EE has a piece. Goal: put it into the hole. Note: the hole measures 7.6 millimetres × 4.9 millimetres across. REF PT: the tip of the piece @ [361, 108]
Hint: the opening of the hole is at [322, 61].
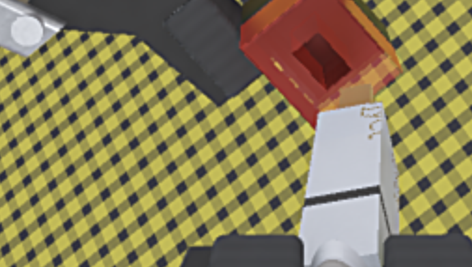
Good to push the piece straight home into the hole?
No. Tilt the piece's tail end 8° to the right, pivoting on its tip. Twist it 27° anticlockwise, as seen from its tail end. Move the piece 3.9 mm to the left and 3.0 mm nearer to the camera. Then push it straight in.
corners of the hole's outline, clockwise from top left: [292, 53], [318, 31], [352, 69], [326, 91]
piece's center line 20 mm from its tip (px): [356, 182]
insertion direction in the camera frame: [-0.09, -0.24, 0.97]
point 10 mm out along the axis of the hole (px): [326, 86]
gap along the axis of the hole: 12.7 mm
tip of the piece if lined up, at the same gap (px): [328, 93]
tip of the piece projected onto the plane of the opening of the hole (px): [353, 74]
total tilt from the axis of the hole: 8°
